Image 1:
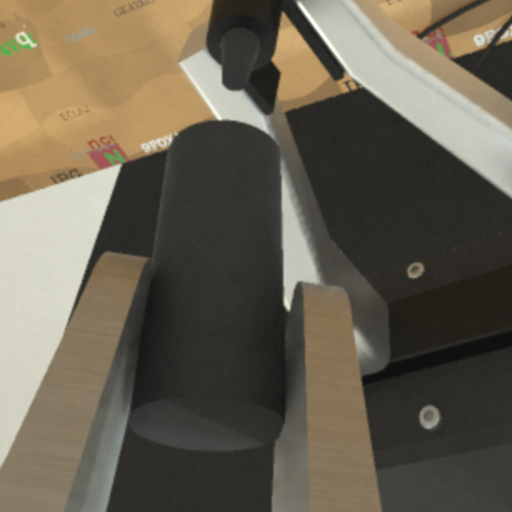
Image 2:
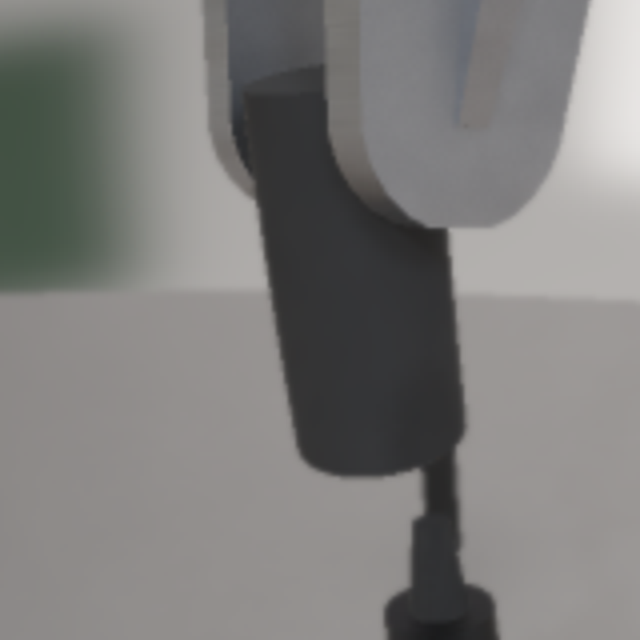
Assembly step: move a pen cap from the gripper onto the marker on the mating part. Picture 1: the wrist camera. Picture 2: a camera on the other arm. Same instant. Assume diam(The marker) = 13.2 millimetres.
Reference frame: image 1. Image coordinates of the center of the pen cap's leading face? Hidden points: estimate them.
[224, 155]
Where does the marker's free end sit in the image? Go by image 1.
[234, 81]
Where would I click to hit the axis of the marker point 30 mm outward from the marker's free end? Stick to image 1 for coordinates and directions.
[204, 245]
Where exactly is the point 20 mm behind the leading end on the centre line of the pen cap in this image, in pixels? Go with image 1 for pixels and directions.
[216, 290]
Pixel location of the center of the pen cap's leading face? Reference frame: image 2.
[382, 436]
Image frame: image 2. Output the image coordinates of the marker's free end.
[431, 521]
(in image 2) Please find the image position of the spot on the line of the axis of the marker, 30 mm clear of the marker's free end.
[410, 226]
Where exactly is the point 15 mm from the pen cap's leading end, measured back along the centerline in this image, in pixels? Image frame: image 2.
[361, 288]
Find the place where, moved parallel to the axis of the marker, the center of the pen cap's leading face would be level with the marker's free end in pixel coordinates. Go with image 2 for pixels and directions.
[392, 538]
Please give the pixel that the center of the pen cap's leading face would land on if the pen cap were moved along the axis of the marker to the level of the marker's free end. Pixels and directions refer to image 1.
[233, 106]
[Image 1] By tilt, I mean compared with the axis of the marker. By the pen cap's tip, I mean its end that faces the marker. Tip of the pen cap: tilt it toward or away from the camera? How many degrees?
Away, 6°
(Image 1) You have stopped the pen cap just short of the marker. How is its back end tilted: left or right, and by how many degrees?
Right, 5°
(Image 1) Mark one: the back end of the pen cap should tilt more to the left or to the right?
left
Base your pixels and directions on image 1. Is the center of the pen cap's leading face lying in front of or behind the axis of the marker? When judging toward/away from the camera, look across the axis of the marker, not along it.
behind
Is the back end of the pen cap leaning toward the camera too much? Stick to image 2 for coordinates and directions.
Yes
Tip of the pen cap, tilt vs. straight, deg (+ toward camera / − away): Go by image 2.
-8°
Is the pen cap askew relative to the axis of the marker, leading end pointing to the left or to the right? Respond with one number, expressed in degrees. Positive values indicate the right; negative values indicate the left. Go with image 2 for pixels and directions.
+3
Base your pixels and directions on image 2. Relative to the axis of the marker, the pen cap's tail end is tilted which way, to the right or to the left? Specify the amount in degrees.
3° left
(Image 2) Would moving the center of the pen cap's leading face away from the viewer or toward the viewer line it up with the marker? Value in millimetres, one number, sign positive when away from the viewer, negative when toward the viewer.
+3.2
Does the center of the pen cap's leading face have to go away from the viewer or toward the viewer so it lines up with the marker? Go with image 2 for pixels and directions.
away
